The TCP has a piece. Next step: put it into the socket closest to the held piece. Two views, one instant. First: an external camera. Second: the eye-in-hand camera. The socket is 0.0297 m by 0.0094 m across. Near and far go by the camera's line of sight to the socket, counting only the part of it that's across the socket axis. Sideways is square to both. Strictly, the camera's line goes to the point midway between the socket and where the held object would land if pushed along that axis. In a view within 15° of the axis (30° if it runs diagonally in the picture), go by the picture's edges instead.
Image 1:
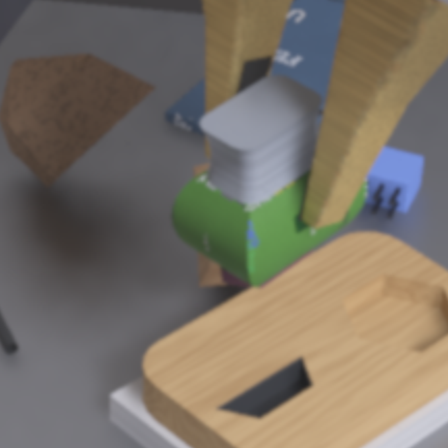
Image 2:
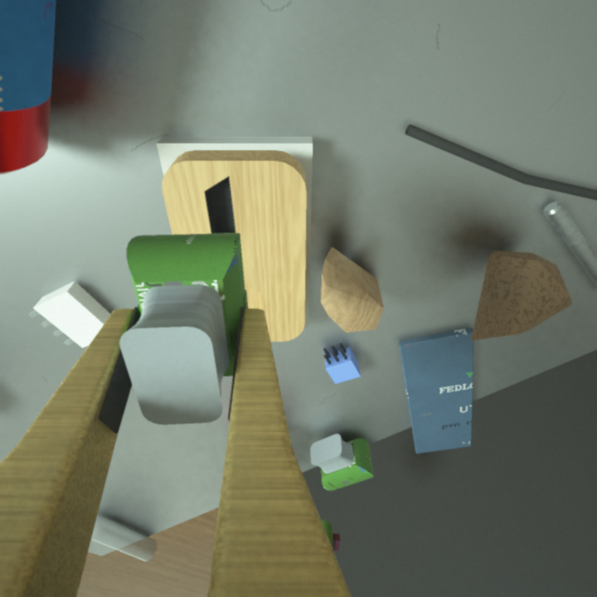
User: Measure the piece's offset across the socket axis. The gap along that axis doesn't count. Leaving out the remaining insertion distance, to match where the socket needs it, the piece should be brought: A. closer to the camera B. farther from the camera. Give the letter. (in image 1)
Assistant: A
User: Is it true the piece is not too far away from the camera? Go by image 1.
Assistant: No
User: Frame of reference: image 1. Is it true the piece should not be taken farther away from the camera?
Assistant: Yes
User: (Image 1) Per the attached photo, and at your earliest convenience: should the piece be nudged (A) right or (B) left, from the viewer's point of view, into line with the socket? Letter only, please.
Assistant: A
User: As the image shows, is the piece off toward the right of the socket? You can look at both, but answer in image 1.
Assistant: No
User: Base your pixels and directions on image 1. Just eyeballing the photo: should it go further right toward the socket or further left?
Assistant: It should go further right.
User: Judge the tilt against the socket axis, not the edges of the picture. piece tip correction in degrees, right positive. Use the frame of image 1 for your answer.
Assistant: -7
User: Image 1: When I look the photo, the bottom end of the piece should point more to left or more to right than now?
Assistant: left
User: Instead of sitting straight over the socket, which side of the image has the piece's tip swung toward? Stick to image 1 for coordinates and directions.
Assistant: Right
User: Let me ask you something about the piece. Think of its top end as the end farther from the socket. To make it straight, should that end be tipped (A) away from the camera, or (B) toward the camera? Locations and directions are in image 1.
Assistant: A
